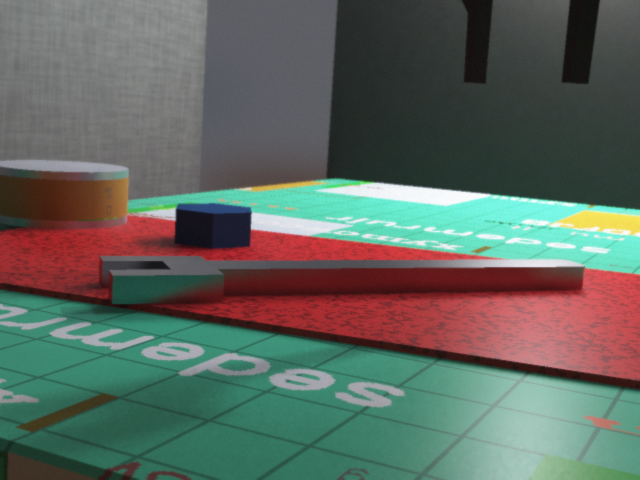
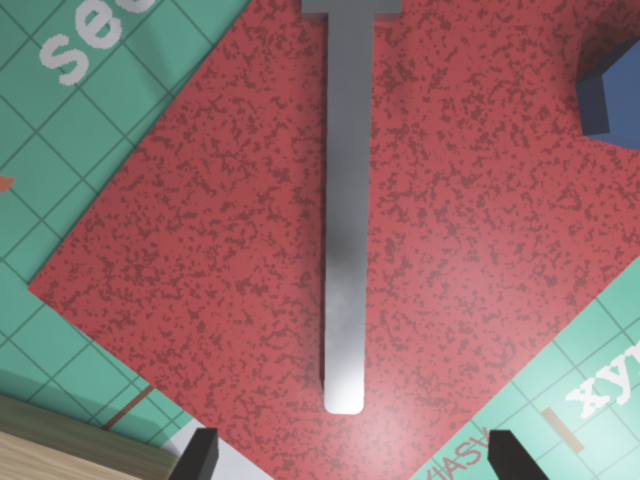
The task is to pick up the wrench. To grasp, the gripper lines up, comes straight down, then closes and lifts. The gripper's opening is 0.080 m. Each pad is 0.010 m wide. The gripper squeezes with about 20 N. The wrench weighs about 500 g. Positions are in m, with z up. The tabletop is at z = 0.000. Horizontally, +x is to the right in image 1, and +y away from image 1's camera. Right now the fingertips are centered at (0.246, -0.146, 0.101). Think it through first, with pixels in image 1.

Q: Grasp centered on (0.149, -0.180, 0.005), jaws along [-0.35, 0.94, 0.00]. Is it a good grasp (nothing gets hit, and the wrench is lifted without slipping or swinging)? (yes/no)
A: Open fingertips: (279, 263) and (338, 299)
Their height above the table: 0.005 m
Way in: clear.
The fingers overlap it by 0.007 m from their tips.
Width at the pads: 0.019 m
Once gripped, the pads press on it head-on.
Weight: about 500 g
Center of mass: (342, 276), 0.018 m horizontally from the middle of where it's gripped
The pads can hold that.
Answer: yes
